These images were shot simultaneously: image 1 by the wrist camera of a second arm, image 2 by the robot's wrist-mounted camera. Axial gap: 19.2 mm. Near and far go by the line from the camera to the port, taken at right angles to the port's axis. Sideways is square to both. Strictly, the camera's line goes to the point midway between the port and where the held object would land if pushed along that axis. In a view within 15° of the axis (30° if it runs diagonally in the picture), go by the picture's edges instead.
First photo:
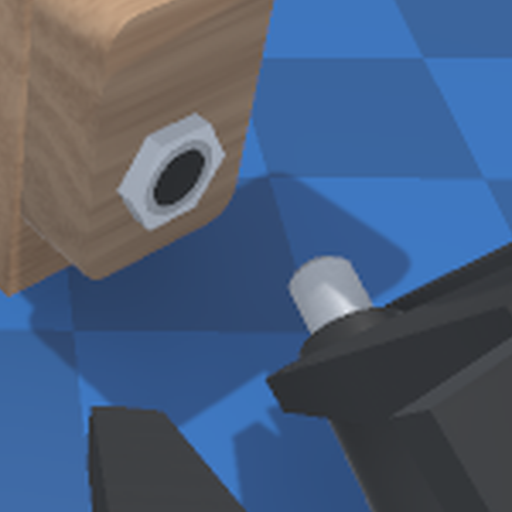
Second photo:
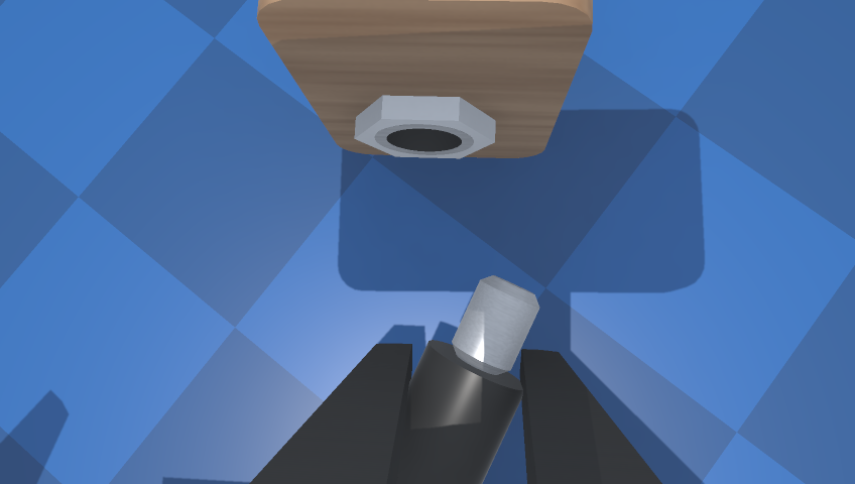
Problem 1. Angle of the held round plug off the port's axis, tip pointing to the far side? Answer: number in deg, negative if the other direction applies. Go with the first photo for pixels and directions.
+10
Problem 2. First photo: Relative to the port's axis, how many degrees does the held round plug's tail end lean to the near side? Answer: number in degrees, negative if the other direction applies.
+10
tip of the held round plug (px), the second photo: [513, 284]
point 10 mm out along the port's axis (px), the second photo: [421, 208]
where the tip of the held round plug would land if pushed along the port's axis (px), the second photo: [516, 167]
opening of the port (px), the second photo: [424, 140]
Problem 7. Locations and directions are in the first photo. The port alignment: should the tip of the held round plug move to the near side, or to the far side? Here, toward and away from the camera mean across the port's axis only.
near side
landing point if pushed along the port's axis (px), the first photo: [230, 206]
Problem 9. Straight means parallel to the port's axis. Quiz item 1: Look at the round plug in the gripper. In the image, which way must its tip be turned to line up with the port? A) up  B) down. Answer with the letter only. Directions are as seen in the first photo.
B
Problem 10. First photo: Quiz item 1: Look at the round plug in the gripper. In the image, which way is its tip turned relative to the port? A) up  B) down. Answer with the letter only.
A
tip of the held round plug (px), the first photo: [316, 270]
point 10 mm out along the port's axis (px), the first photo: [223, 211]
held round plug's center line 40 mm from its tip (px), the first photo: [429, 489]
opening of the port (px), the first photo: [179, 178]
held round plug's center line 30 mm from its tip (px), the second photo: [435, 454]
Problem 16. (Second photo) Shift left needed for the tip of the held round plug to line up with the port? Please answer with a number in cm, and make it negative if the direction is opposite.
+1.43
